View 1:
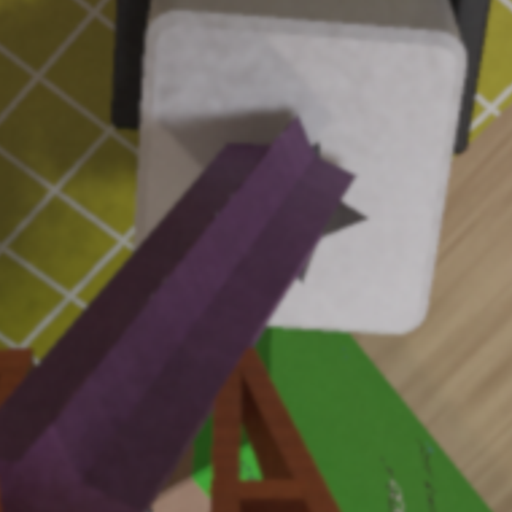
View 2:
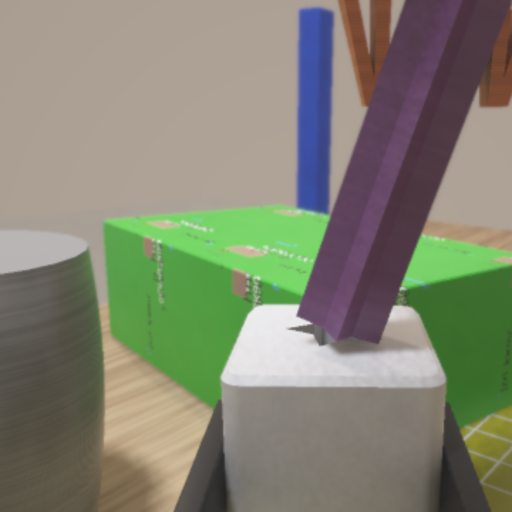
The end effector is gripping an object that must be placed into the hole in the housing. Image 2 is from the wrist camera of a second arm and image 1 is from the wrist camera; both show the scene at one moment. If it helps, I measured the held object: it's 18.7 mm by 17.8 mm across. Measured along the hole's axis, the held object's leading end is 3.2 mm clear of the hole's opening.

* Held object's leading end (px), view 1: (289, 178)
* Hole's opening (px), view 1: (284, 212)
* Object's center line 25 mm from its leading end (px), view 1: (229, 260)
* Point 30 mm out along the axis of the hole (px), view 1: (289, 328)
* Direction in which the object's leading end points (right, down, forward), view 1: [0.31, -0.39, 0.87]
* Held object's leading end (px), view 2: (337, 325)
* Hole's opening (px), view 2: (337, 328)
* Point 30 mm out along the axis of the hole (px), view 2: (338, 198)
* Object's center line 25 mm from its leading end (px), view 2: (377, 218)
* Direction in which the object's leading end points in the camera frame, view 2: [-0.32, 0.91, 0.25]
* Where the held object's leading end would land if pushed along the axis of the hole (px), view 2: (337, 339)
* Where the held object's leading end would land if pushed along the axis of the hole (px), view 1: (288, 167)
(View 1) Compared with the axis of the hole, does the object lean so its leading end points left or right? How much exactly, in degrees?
18° right
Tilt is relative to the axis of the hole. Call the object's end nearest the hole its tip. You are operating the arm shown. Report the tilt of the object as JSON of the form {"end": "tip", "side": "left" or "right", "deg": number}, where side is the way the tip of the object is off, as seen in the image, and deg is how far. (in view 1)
{"end": "tip", "side": "right", "deg": 18}
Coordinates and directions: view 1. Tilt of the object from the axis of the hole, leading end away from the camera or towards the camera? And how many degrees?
3° away
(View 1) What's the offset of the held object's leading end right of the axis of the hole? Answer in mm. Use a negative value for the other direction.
1
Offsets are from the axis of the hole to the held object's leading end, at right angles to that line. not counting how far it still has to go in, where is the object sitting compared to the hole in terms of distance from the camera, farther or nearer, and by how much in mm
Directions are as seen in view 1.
nearer, 7 mm
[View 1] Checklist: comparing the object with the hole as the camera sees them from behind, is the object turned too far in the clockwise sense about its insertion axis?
No
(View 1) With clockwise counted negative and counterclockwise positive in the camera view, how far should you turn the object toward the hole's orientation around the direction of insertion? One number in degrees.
-16°
